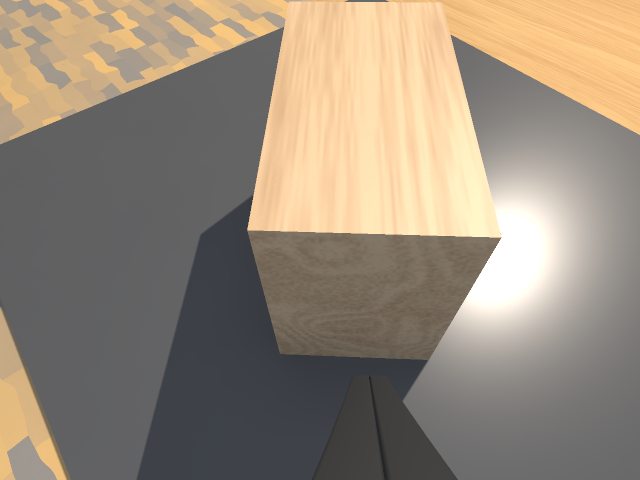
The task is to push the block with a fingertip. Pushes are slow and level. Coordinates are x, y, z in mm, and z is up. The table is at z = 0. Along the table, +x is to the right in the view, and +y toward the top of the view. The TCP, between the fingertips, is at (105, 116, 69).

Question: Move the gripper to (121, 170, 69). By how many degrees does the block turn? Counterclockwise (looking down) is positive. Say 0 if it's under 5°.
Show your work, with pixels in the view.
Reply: The push goes from (368, 391) to (404, 221).
In the view, it goes mostly up.
The center of mass is at (359, 182). Projected to the push's height, it's at (363, 139).
The push's line passes right of the center of mass.
Pushing up, right of the center of mass, turns it counterclockwise.
Answer: 7

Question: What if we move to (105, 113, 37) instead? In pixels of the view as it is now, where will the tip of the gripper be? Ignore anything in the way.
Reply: (360, 427)

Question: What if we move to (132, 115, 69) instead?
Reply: (473, 393)

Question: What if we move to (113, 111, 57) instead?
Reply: (394, 421)

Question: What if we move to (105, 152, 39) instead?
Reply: (354, 310)

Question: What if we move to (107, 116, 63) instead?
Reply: (374, 398)
